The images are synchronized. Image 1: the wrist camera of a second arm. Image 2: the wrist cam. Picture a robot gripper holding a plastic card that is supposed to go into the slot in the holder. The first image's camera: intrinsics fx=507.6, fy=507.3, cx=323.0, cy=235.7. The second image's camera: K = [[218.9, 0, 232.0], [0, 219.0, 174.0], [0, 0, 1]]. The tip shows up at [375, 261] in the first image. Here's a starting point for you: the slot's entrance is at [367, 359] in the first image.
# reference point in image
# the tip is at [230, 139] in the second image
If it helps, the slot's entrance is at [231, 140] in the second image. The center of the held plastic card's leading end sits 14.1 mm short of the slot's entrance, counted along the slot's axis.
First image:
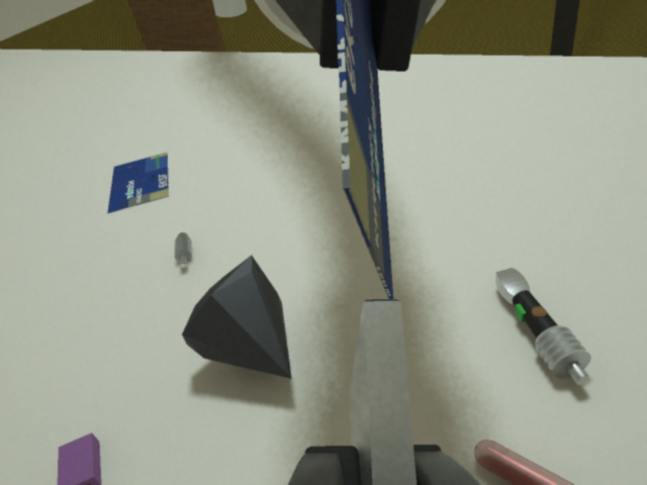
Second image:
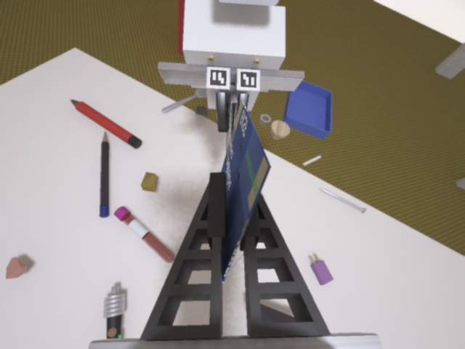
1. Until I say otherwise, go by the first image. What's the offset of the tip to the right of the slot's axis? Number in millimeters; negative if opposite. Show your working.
Tip at [375, 261], slot at [367, 359]
Gap along the axis ≈ 14.1 mm
Pushed straight in, it lands at [381, 346]
Its miss has a component of 14.9 px to the right
Scale that way ≈ 6.32 px/mm
Offset = 14.9 / 6.32 = 2.4 mm
Answer: 2.4
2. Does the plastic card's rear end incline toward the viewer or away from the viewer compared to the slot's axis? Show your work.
Tip at [375, 261]
50 mm back along its center line: [362, 26]
If it were straight, that would be at [361, 45]
The difference has a component of 19.5 px toward the viewer
At about 3.92 px/mm, that's 19.5 / 3.92 = 5.0 mm
Its rear end leans asin(5.0 / 50) = 6° that way, so its tip points away from the viewer
Answer: toward
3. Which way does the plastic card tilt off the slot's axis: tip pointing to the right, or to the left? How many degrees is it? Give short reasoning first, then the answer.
Tip at [375, 261]
50 mm back along its center line: [362, 26]
If it were straight, that would be at [361, 45]
The difference has a component of 1.4 px to the right
At about 4.89 px/mm, that's 1.4 / 4.89 = 0.3 mm
Its rear end leans asin(0.3 / 50) = 0° that way
Answer: 0°
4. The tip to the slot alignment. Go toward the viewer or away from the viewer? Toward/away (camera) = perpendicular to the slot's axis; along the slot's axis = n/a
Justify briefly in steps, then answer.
The first image: tip at [375, 261], slot at [367, 359]
The second image: tip at [230, 139], slot at [231, 140]
Let g be the gap along the axis, d the offset away from the first image's camera, and s the offset to the right in the first image
s ≈ 2.4 mm
In the first image it looks 15.5 mm out along the axis: 0.97 g - 0.24 d = 15.5
In the second image it looks -0.5 mm out along the axis: 0.46 g + 0.86 d - 0.2 s = -0.5
Solving: g = 14.1 mm, d = -7.6 mm
Answer: away
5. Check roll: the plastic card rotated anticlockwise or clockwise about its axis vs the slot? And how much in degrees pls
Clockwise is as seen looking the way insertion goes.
clockwise, 12°
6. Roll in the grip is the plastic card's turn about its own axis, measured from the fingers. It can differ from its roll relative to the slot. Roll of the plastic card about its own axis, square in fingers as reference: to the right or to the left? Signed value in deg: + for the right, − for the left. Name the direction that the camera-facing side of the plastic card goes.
-16
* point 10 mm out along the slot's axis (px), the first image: [364, 302]
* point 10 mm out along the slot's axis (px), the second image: [232, 147]
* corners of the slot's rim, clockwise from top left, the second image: [233, 105], [235, 105], [230, 169], [228, 169]
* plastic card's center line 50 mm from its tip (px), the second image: [235, 179]
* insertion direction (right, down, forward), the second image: [-0.04, -0.59, 0.80]
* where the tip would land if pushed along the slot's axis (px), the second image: [229, 130]
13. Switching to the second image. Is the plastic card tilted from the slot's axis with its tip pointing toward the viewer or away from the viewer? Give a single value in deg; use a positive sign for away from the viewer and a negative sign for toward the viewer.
6
